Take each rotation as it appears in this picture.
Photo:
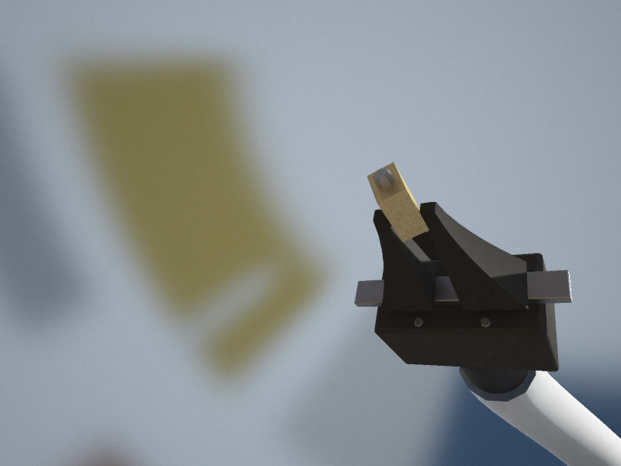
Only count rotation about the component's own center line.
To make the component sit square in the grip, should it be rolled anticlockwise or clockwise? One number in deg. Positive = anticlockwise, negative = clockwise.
-24
